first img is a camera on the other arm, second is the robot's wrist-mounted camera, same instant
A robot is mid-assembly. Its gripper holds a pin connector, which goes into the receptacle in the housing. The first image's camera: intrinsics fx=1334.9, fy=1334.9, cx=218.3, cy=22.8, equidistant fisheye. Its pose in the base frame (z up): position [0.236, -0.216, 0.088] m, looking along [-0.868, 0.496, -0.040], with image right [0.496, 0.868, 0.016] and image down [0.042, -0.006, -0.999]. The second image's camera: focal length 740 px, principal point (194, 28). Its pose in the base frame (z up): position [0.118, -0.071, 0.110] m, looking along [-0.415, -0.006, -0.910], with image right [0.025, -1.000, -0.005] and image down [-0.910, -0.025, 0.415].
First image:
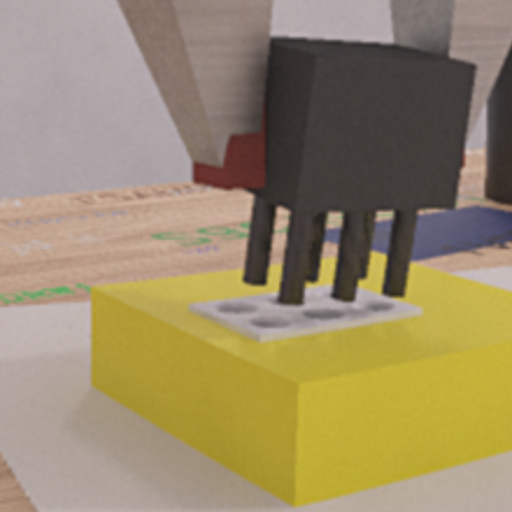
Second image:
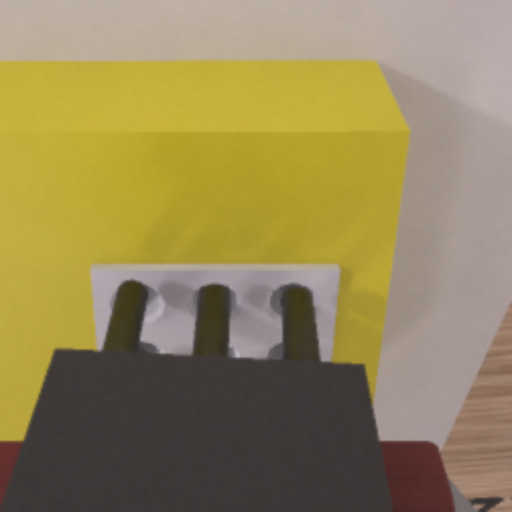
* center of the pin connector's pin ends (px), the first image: (324, 289)
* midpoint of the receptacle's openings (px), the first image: (305, 307)
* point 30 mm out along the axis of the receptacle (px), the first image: (309, 154)
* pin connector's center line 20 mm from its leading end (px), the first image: (339, 186)
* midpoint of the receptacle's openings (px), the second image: (214, 333)
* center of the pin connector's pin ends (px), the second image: (214, 330)
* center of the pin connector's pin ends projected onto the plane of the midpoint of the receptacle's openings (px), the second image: (213, 305)
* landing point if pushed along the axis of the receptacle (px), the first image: (323, 313)

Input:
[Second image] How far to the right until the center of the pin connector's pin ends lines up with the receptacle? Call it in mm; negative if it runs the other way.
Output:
0

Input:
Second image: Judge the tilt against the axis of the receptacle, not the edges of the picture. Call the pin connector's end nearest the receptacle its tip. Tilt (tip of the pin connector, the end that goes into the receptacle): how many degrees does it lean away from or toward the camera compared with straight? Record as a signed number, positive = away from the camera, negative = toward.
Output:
6°

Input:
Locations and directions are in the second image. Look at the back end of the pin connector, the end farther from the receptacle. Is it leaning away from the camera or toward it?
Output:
Toward it

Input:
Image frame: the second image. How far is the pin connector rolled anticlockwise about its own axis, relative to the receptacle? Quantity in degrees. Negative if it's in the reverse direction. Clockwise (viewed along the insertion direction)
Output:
0

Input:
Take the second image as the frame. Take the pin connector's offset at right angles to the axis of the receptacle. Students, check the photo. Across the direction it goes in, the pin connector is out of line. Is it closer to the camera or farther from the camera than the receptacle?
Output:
Closer

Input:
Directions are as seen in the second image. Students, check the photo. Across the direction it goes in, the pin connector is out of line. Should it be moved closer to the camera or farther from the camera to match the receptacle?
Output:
Farther

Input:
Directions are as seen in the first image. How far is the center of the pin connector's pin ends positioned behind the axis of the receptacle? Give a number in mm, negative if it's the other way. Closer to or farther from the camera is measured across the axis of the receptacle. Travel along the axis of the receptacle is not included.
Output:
-4

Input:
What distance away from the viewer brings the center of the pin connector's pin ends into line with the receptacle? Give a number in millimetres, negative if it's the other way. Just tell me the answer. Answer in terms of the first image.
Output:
4
